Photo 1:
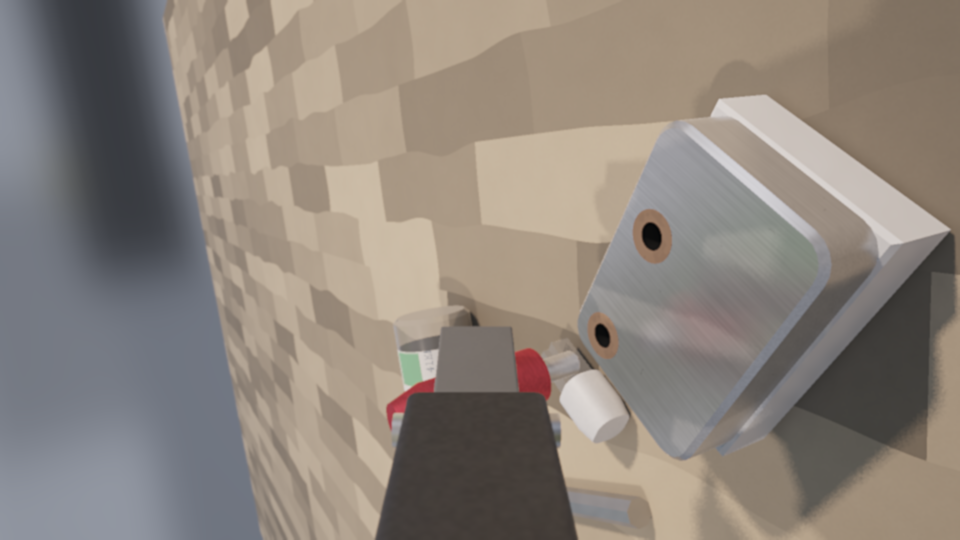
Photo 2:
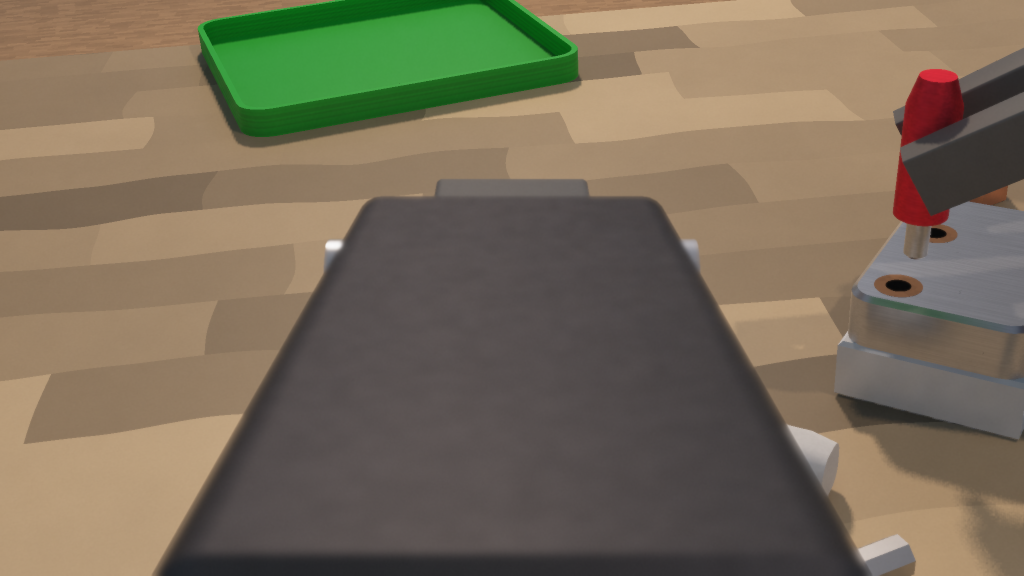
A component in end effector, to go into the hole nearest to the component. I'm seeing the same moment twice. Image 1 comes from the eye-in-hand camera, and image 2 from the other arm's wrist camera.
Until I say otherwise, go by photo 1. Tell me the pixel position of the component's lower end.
(574, 361)

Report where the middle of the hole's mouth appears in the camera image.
(602, 335)

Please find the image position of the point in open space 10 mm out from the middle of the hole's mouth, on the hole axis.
(568, 345)

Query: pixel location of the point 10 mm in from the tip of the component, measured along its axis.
(538, 373)

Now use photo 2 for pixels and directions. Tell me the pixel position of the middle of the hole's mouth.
(898, 285)

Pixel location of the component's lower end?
(915, 255)

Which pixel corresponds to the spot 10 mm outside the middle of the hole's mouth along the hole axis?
(902, 248)

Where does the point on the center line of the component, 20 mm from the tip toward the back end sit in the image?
(925, 178)

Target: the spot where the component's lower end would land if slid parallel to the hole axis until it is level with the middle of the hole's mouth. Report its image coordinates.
(911, 292)

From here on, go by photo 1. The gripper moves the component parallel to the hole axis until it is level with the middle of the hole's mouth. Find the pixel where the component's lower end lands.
(608, 351)

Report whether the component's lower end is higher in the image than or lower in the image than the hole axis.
lower

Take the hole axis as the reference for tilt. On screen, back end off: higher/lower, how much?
Lower, 2°

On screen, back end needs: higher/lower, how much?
Higher, 2°
